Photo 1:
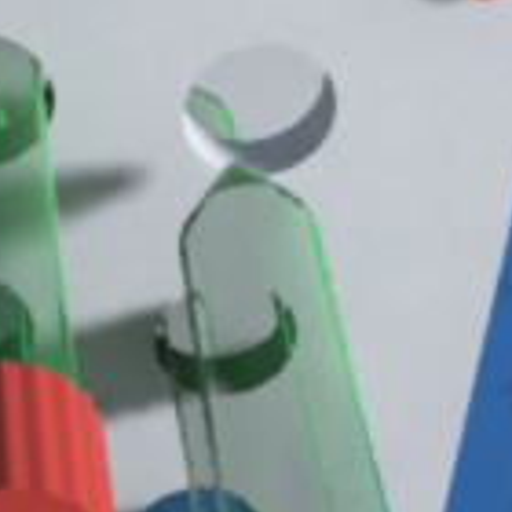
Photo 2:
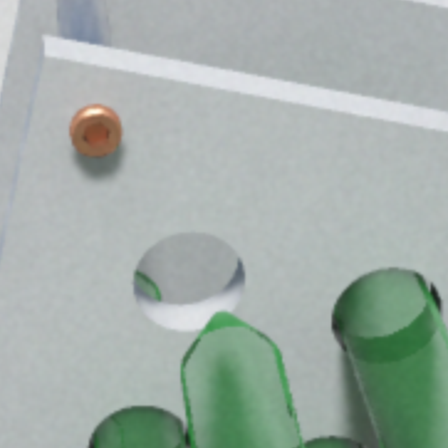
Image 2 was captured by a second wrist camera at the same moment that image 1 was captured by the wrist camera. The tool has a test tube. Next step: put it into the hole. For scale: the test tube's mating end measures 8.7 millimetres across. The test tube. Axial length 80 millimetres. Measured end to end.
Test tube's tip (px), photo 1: [235, 176]
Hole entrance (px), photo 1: [260, 111]
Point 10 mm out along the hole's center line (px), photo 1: [283, 193]
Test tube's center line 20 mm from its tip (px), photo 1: [272, 361]
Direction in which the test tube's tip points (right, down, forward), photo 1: [-0.01, -0.56, 0.83]
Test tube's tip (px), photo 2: [222, 321]
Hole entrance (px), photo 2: [189, 282]
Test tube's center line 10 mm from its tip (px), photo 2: [234, 384]
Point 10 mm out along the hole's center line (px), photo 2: [200, 340]
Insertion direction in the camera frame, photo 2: [-0.02, -0.54, 0.84]
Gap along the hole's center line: 3 mm
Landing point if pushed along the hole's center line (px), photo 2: [218, 303]
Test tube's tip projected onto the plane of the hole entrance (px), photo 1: [229, 151]
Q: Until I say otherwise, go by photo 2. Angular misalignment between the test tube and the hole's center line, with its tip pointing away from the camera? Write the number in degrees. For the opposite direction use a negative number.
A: -1
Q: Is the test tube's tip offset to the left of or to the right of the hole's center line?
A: Right
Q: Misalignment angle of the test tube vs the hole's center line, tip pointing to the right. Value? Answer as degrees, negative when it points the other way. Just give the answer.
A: 1
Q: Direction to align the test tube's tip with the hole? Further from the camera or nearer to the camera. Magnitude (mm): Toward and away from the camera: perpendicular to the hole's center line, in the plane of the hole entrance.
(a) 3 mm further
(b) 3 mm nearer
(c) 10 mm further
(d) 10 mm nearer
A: b
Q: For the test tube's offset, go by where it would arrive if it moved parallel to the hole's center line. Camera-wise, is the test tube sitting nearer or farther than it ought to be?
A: farther
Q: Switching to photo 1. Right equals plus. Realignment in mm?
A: 3 mm
